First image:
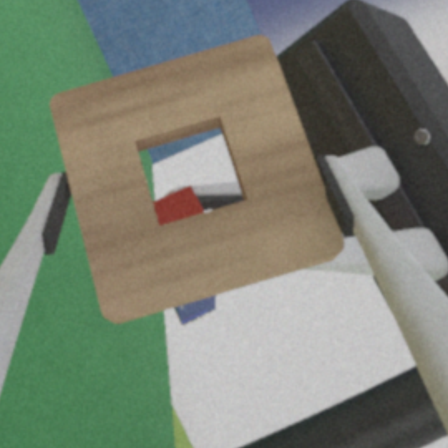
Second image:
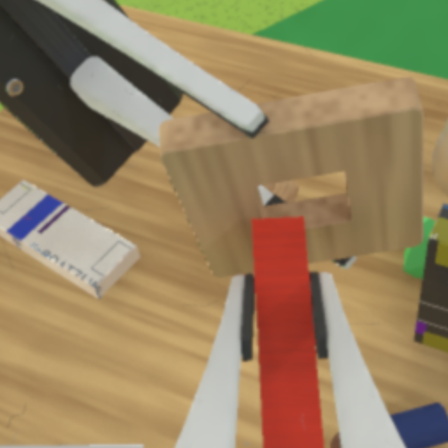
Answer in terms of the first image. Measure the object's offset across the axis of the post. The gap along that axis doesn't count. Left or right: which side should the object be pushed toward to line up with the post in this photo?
left

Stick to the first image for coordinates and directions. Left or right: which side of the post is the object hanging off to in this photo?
right

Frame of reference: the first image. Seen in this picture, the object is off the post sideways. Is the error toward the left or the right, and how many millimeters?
Toward the right, 3.1 mm

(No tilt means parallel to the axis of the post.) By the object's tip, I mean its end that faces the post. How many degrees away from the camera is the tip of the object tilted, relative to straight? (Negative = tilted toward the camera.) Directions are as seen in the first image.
3°

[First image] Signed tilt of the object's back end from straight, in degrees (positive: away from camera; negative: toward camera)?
-3°

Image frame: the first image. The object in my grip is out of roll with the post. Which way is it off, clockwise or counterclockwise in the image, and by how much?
Clockwise, by 8°.

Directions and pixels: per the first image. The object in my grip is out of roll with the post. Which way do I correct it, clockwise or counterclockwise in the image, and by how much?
Counterclockwise, by 8°.

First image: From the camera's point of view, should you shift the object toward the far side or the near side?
The near side

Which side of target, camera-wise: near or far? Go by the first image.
Far.

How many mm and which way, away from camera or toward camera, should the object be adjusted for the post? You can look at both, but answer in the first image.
6.2 mm toward the camera.

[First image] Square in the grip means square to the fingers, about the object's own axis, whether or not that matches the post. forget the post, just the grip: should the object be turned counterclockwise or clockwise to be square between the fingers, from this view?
clockwise
